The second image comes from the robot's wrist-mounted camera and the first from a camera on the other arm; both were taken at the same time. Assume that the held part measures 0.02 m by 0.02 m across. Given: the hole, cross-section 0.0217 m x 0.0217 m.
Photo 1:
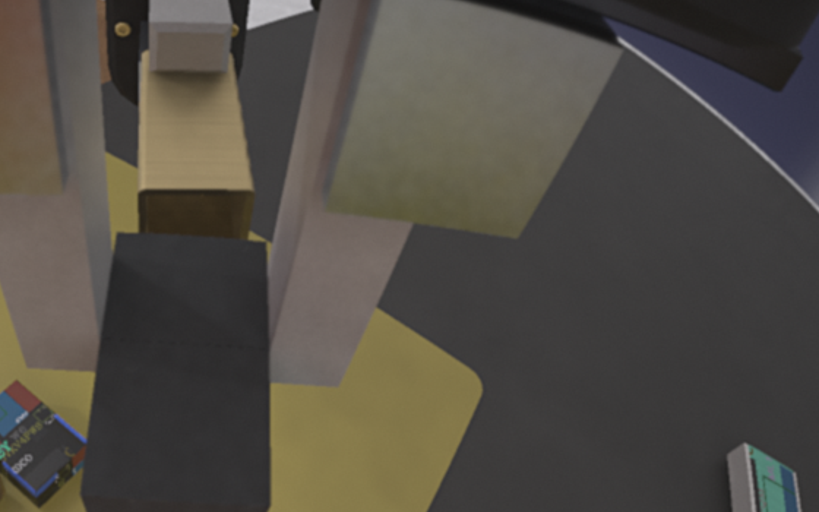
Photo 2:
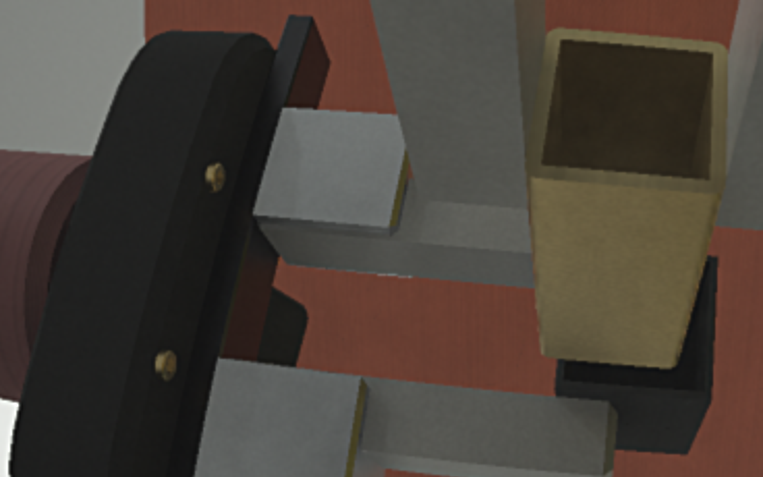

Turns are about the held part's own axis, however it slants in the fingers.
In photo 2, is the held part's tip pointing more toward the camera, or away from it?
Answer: Away

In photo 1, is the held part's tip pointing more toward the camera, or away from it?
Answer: Toward

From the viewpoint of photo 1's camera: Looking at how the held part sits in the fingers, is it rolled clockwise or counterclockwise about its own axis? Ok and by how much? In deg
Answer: 0°
